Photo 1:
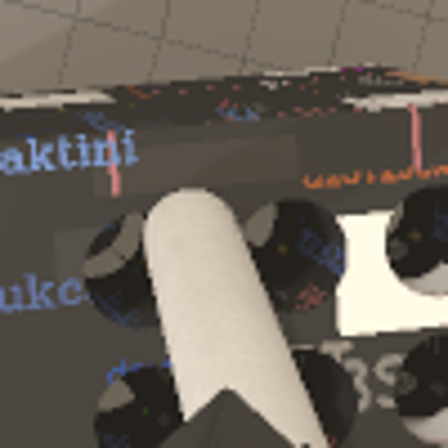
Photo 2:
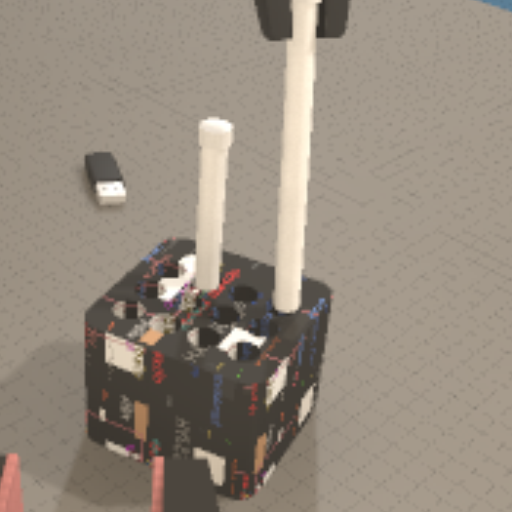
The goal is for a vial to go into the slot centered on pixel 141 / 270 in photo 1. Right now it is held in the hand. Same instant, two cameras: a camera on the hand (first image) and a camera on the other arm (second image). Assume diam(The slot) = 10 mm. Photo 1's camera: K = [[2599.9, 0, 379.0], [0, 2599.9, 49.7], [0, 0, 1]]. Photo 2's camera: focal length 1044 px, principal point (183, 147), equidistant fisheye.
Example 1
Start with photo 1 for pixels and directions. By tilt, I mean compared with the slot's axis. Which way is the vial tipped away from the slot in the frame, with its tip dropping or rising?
rising
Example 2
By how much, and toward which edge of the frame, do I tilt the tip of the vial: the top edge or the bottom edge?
5° toward the bottom edge
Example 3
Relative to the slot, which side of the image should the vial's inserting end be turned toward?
Left
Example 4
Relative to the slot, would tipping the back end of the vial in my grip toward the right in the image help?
Yes
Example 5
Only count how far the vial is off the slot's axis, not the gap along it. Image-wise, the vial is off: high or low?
High
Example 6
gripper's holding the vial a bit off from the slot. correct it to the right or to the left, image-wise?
to the left
